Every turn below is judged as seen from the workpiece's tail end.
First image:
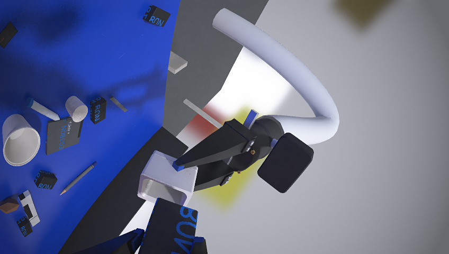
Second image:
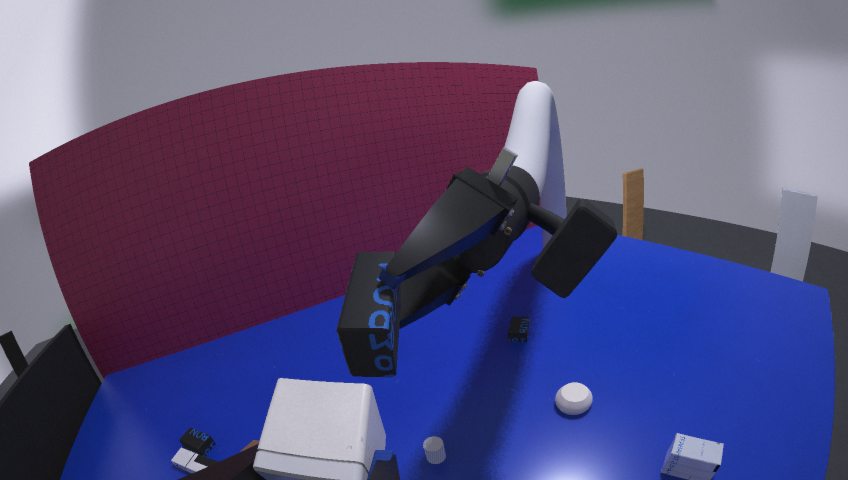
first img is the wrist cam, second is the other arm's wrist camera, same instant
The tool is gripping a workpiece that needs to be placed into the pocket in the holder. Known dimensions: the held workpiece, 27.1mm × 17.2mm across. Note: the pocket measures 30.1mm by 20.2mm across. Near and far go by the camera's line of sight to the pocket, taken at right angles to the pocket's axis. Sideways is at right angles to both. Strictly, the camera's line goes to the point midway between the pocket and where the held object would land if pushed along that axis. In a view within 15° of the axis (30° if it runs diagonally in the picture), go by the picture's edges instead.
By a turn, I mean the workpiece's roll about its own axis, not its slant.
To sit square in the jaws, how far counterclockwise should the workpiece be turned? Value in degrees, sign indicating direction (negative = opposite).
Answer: 24
